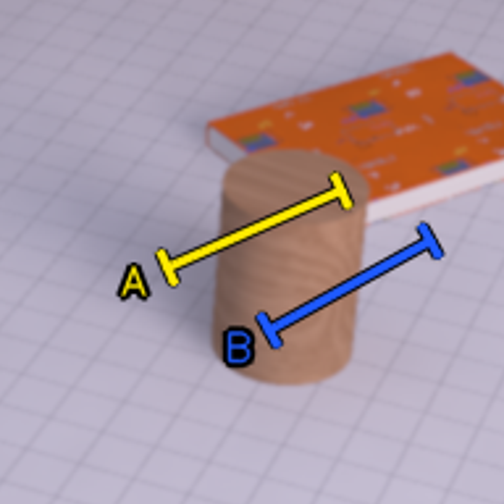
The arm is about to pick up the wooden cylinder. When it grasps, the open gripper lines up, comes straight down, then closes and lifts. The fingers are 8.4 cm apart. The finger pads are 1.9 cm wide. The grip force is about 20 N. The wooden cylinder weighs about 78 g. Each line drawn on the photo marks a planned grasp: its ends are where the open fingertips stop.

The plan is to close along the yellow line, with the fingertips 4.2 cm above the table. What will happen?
It's held firmly, and lifts cleanly.
